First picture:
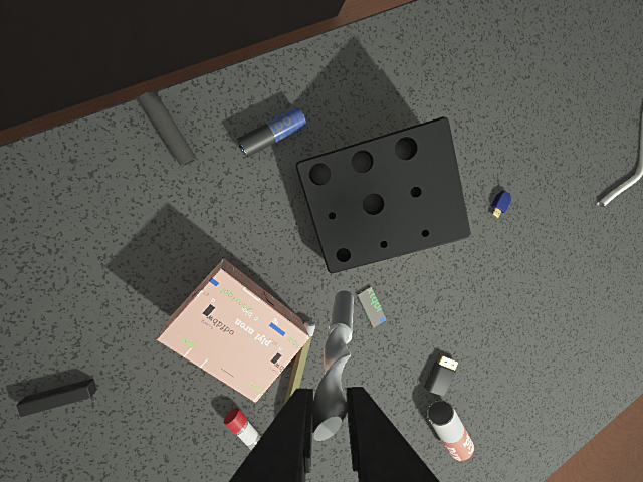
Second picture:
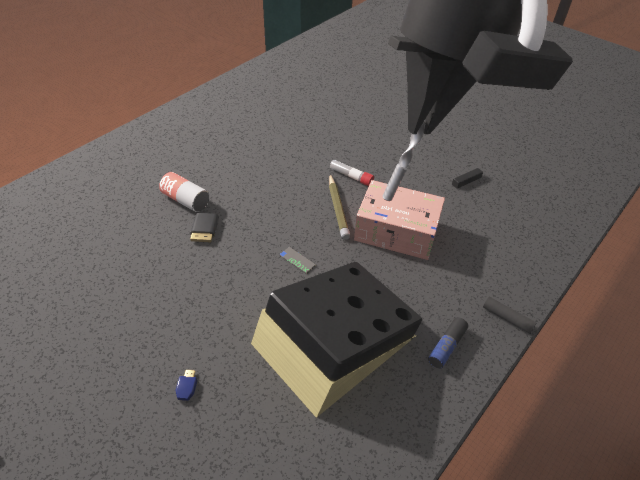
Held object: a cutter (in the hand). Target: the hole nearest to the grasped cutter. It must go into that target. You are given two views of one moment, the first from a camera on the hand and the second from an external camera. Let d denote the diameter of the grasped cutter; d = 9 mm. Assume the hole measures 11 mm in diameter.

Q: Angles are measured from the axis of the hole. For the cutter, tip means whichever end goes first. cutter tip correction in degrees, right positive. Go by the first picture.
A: -4
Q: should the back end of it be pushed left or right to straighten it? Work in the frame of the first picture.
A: right
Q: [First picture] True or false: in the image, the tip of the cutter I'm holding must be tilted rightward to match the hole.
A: False
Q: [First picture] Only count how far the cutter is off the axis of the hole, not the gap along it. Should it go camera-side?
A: No.
